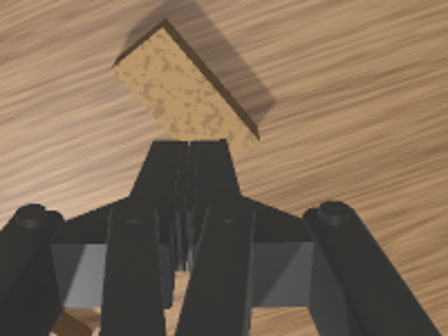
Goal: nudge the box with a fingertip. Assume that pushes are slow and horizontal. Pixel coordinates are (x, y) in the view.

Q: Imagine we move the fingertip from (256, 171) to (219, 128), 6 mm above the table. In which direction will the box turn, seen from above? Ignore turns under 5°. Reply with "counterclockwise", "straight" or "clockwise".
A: straight
